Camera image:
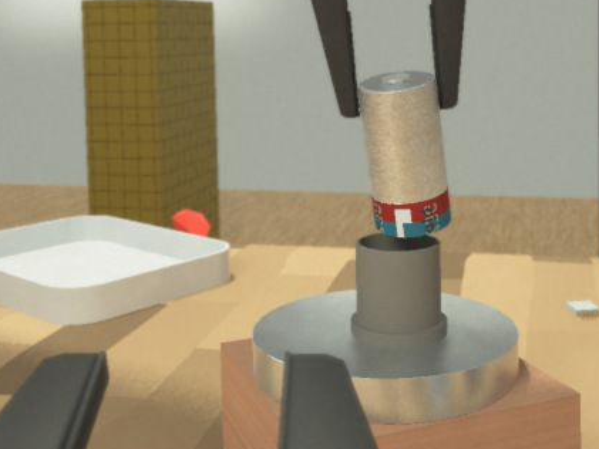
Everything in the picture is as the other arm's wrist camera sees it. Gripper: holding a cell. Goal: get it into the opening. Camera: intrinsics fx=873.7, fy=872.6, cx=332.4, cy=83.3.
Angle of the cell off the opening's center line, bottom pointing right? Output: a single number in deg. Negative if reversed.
6
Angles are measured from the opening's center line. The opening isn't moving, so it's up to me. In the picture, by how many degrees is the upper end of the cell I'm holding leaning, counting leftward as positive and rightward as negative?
6°
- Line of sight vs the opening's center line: 76 degrees
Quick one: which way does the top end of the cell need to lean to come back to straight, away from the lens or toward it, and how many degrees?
Away from the lens, 11°
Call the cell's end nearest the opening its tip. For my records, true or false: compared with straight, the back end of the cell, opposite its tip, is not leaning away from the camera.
True
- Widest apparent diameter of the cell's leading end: 76 px
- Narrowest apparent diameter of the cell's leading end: 31 px
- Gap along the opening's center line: 7 mm
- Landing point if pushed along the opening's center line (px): (413, 241)
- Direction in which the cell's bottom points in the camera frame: [0.13, 0.96, 0.24]
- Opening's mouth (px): (397, 241)
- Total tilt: 13 degrees
